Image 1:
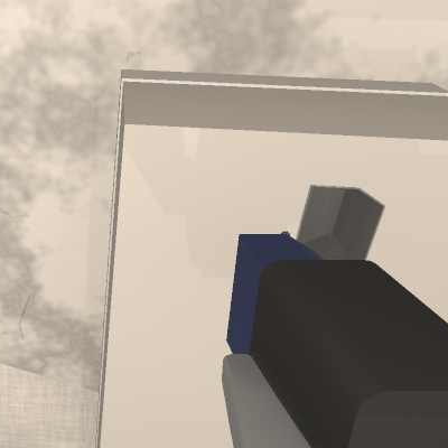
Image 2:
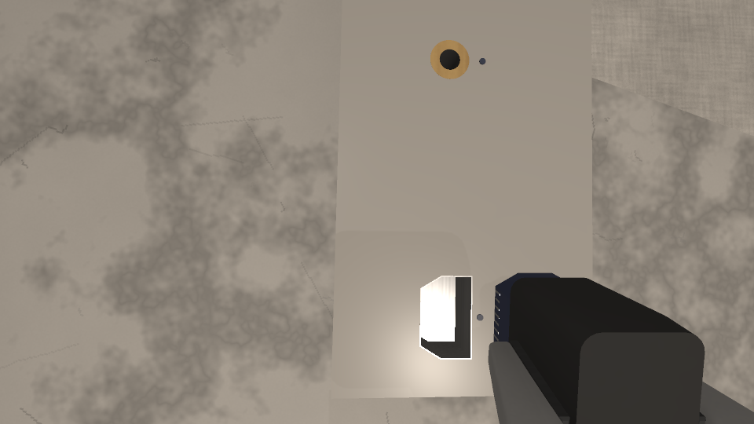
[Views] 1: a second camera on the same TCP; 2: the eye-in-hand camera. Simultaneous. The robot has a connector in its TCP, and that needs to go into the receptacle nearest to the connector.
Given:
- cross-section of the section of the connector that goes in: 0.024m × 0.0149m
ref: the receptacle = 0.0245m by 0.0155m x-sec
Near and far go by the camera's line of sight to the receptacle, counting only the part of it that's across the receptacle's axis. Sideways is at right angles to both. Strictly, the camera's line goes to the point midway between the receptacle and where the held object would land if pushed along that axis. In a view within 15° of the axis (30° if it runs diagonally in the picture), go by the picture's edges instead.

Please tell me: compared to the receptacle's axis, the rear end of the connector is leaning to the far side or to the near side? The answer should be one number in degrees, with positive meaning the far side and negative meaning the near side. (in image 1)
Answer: -4
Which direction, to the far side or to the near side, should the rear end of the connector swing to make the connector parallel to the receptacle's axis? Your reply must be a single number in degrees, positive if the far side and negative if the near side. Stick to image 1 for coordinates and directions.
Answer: +4
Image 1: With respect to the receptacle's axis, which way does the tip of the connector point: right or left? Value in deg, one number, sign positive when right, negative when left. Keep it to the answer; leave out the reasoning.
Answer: -8
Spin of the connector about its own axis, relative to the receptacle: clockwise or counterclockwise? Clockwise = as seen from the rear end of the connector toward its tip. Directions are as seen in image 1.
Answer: counterclockwise
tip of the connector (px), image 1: [269, 288]
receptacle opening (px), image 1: [334, 238]
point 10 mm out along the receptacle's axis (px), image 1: [354, 266]
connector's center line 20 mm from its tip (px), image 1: [317, 355]
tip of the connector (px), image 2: [521, 315]
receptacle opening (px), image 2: [446, 317]
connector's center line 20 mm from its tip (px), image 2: [558, 350]
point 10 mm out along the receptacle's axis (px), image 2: [456, 325]
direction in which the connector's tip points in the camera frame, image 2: [0.00, -0.10, 1.00]
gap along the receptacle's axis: 0.0142 m
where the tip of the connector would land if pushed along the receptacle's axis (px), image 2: [499, 304]
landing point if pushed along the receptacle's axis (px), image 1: [252, 247]
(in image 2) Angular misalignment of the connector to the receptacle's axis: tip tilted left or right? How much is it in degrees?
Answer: 5 deg right
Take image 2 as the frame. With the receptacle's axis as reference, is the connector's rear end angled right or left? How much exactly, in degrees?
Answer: 5 deg left
